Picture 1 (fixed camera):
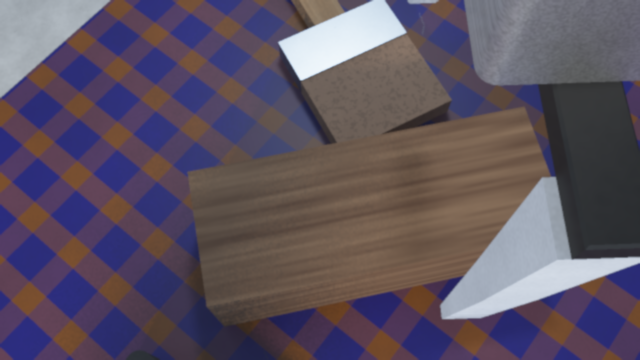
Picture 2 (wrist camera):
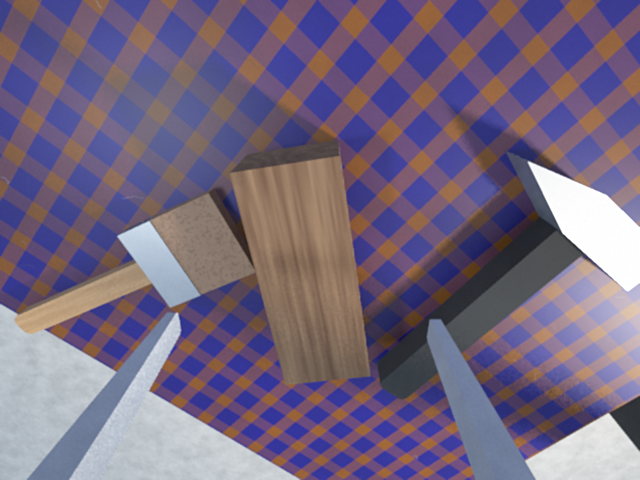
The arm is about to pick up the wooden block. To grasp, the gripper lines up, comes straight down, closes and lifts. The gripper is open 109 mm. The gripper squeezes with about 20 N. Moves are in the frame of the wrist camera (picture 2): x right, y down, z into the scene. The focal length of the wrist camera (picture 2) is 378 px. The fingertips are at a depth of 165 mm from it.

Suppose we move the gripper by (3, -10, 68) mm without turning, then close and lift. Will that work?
Yes.

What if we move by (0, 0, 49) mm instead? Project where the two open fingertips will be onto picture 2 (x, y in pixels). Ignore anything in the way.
(211, 303) and (404, 307)

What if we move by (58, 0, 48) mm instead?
(312, 303) and (506, 308)

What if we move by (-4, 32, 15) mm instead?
(182, 381) and (410, 387)

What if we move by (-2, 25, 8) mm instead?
(182, 371) and (419, 378)

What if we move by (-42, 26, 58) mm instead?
(145, 344) and (328, 349)

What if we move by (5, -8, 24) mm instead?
(207, 294) and (425, 300)

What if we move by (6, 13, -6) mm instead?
(187, 355) and (446, 362)

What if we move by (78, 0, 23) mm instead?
(352, 311) and (572, 317)
